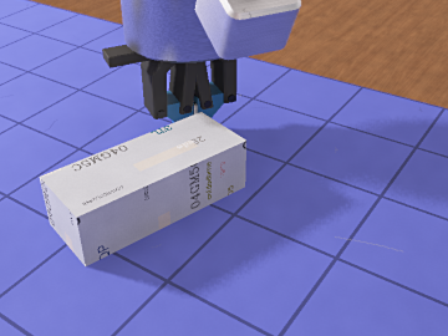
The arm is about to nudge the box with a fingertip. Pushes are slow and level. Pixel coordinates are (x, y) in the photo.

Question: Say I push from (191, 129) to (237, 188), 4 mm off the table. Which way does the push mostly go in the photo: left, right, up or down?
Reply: down

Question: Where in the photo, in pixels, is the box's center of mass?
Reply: (148, 182)

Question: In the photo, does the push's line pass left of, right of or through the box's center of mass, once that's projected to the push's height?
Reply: Right of it

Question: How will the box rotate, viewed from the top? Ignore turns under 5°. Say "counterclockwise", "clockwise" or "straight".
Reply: clockwise
